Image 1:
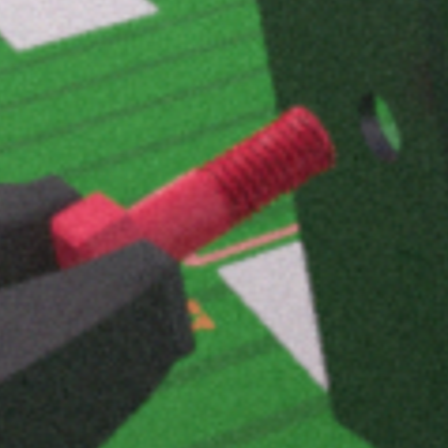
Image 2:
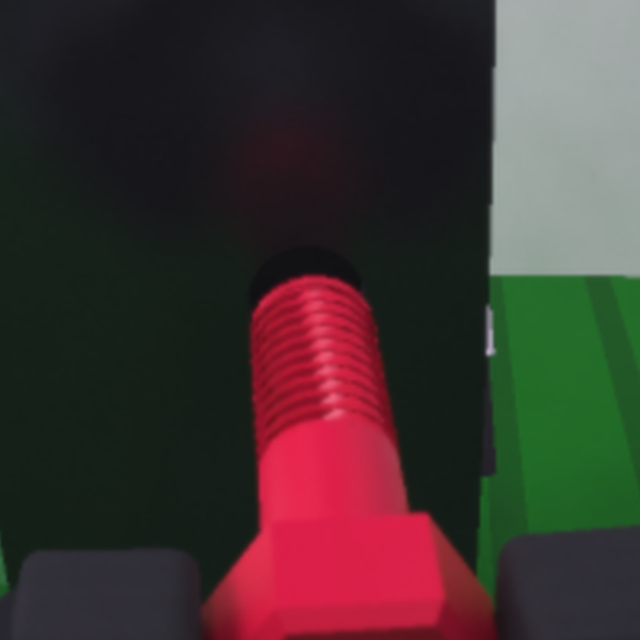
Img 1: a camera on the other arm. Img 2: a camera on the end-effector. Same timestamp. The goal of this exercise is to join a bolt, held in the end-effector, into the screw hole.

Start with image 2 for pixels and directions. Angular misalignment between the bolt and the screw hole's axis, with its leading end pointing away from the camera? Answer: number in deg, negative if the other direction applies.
-10.5
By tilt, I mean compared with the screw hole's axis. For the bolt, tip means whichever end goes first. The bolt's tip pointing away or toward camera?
toward
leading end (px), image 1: (314, 136)
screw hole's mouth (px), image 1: (378, 128)
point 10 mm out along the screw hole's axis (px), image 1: (318, 152)
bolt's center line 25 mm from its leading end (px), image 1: (163, 230)
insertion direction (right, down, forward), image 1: [0.78, -0.29, 0.55]
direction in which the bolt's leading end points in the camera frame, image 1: [0.74, -0.46, 0.49]
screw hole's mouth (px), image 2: (306, 300)
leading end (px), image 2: (311, 324)
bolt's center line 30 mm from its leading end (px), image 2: (346, 610)
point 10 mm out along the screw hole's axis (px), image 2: (313, 351)
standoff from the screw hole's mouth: 0.010 m
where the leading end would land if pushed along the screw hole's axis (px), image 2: (304, 274)
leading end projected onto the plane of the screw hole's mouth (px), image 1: (375, 112)
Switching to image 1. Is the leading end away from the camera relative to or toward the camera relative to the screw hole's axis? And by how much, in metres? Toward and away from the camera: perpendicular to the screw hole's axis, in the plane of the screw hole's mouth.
toward, 0.001 m
